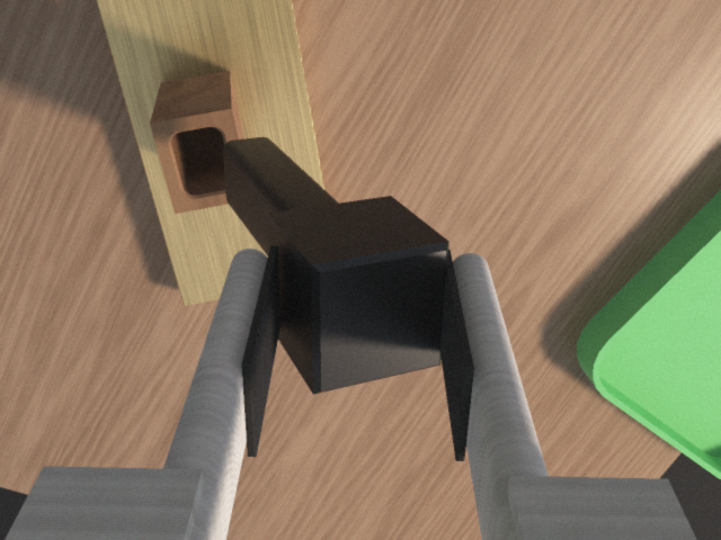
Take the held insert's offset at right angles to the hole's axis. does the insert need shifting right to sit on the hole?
no
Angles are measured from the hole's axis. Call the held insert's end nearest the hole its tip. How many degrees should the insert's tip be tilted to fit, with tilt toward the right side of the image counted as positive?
14°
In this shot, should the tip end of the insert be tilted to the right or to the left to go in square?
It should be tilted to the right.
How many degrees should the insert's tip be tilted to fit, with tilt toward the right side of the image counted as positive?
14°
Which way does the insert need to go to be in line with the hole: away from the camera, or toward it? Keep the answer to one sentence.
It needs to go away from the camera.
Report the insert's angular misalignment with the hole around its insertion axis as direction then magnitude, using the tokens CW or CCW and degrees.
CW 9
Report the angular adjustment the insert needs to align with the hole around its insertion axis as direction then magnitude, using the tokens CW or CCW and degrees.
CCW 9
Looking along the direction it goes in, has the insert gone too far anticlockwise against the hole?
No
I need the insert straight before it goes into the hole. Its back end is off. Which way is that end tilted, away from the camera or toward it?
Toward the camera.
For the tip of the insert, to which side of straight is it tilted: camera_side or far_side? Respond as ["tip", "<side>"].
["tip", "far_side"]
